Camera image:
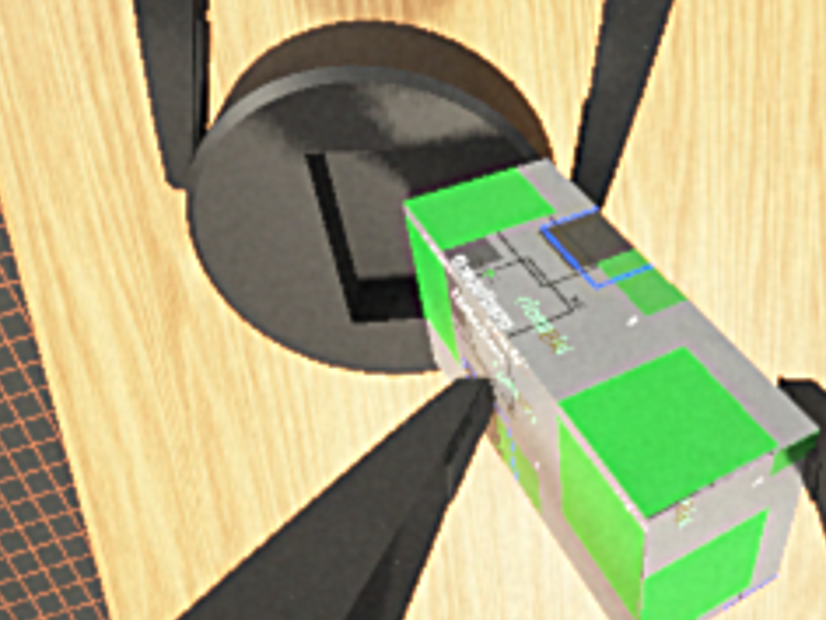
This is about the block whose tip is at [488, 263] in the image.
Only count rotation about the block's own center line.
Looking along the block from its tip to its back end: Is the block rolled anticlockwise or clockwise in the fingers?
Anticlockwise
